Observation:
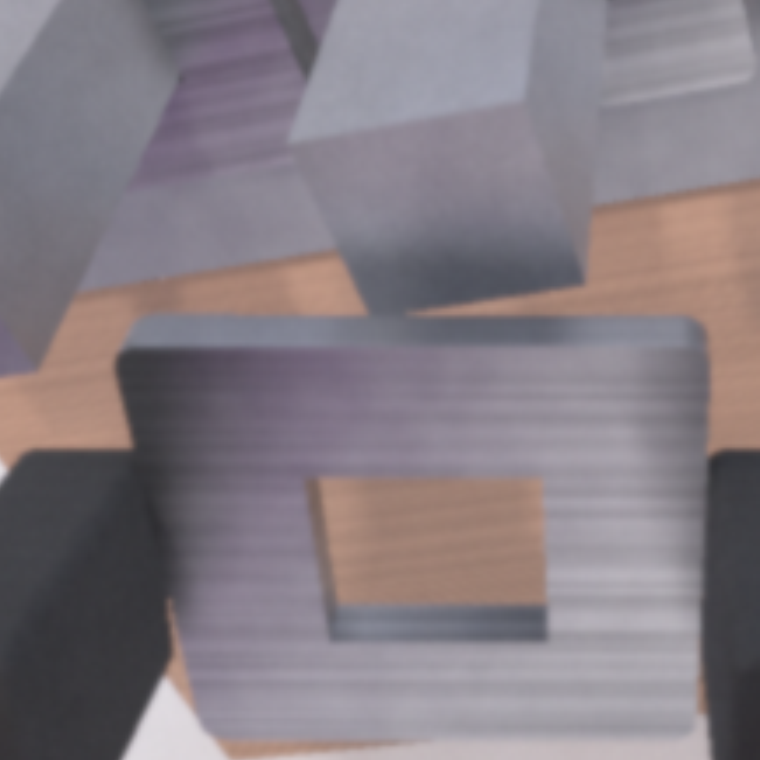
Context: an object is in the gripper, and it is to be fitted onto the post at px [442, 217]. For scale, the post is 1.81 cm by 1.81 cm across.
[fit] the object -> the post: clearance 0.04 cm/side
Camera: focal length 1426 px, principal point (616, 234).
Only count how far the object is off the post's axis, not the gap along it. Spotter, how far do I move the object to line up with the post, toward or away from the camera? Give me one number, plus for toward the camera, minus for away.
+28.5 mm

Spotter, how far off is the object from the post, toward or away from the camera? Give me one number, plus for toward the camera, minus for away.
-28.5 mm

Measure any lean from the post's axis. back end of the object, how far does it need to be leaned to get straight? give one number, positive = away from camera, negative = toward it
+8°

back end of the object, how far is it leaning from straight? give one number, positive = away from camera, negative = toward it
-8°

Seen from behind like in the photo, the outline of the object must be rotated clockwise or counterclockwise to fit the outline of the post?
counterclockwise

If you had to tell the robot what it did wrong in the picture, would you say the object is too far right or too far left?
I'd say it's too far right.

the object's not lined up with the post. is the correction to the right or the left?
to the left

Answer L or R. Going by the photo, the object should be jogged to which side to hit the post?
L
